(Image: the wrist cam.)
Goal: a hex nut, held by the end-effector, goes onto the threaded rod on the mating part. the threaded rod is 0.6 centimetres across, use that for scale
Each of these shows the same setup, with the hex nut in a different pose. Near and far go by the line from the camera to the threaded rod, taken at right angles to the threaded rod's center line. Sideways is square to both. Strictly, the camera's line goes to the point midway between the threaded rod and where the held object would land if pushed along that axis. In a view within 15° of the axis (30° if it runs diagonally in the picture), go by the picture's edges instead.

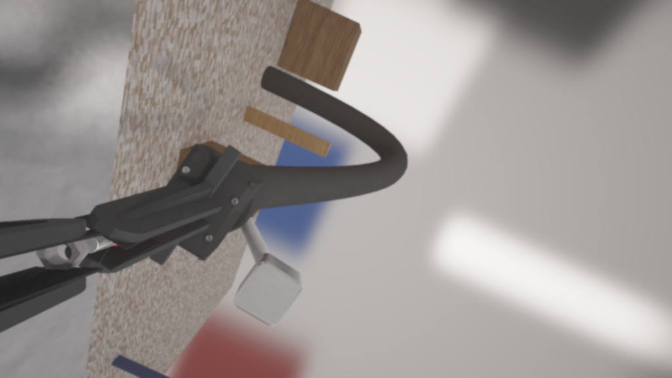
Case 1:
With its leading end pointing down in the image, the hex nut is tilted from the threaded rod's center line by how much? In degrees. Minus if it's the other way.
-1.4

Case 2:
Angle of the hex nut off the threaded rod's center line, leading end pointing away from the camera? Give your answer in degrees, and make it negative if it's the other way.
3.1

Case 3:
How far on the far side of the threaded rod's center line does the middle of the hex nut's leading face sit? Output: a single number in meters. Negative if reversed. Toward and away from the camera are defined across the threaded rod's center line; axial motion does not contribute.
-0.0017

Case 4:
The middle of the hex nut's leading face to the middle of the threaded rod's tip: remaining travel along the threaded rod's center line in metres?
0.0110 m

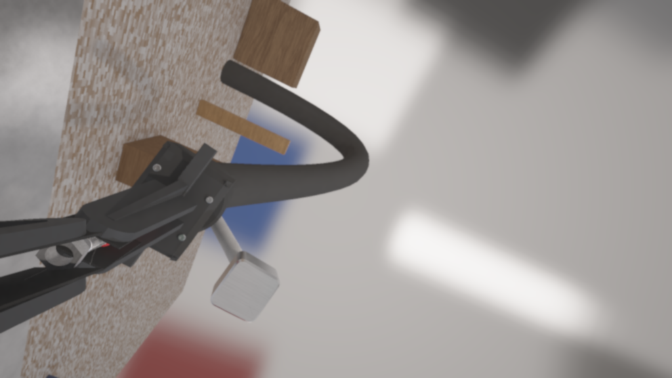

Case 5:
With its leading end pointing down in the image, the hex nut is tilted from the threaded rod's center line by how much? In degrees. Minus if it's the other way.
-11.1

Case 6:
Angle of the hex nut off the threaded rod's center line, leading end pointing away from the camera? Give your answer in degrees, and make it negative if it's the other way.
-5.3

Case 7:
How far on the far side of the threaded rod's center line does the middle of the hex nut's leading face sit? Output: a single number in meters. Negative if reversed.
-0.0015

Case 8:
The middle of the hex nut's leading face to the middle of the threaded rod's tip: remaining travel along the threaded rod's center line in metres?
0.0097 m

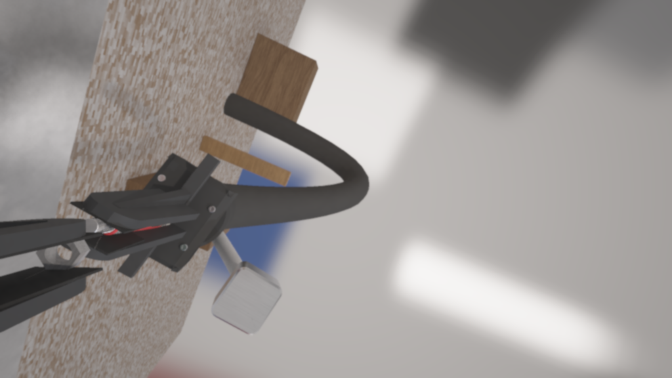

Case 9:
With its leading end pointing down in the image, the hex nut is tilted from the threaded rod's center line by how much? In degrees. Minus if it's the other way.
-6.0

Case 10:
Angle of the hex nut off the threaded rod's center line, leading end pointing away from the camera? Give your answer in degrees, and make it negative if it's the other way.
-5.6

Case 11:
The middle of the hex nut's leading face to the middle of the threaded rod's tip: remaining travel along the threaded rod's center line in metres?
0.0112 m

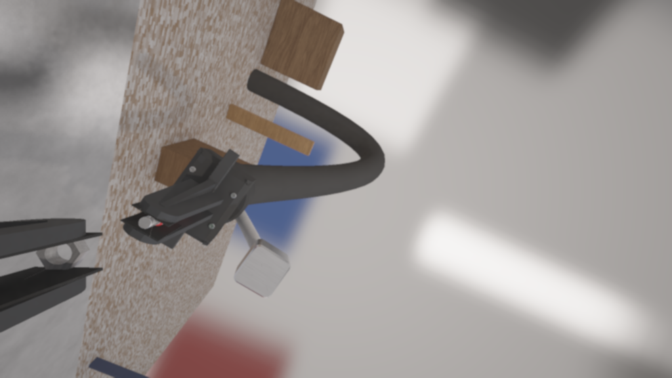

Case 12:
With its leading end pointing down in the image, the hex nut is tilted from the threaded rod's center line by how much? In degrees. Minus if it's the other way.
0.0

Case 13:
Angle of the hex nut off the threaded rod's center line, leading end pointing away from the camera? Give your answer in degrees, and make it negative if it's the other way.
-0.1

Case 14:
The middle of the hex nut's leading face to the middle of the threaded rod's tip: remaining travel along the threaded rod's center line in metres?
0.0552 m

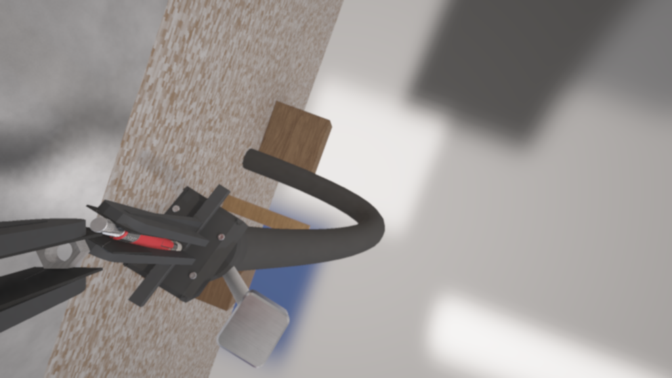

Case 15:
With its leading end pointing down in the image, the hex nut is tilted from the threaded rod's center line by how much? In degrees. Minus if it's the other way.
-8.0

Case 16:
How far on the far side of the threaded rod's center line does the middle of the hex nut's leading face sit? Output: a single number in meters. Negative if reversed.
-0.0063

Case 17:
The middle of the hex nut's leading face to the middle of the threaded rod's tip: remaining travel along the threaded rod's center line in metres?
0.0199 m

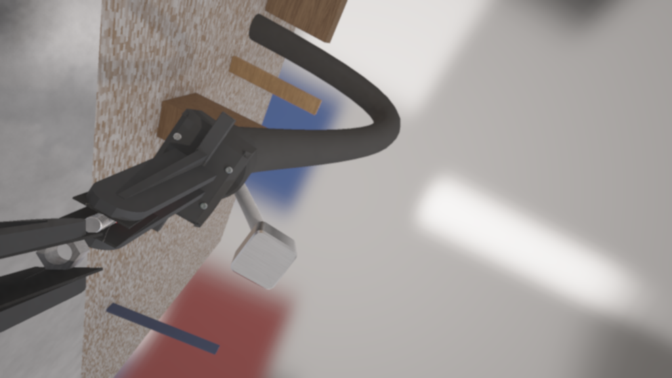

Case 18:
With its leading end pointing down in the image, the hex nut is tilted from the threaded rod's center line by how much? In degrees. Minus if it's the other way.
6.7

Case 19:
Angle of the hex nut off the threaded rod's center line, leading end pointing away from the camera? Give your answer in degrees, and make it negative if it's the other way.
4.8

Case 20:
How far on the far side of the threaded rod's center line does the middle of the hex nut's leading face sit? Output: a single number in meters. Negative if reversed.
0.0021

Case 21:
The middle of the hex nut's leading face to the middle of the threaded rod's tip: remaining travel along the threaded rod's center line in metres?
0.0116 m

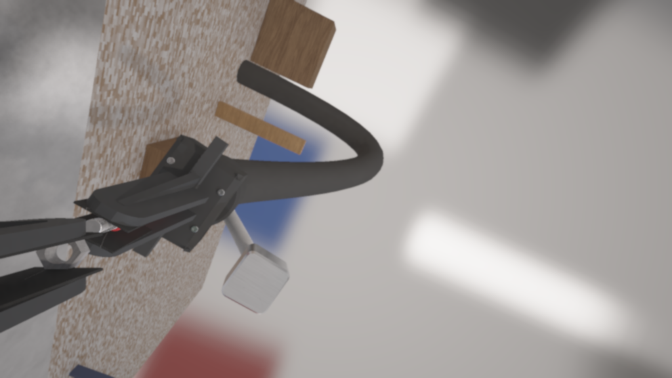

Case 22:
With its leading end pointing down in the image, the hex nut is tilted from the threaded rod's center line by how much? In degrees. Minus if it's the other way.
6.8

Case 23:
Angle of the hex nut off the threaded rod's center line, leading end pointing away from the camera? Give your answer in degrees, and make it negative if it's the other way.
2.6

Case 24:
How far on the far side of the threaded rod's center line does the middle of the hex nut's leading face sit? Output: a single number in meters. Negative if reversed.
0.0017

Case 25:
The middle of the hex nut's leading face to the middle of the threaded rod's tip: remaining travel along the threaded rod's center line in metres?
0.0122 m

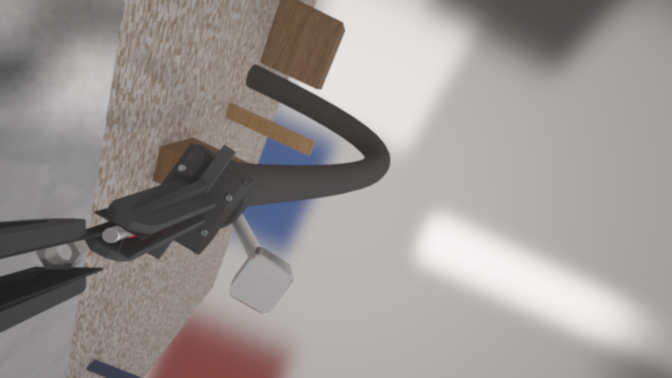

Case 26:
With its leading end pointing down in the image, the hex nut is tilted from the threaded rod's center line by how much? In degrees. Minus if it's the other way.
0.0

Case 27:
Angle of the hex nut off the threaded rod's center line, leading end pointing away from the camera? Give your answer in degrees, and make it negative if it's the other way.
0.0

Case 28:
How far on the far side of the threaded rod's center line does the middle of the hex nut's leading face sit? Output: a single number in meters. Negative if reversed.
0.0000

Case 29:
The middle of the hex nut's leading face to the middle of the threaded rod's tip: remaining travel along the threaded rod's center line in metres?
0.0233 m
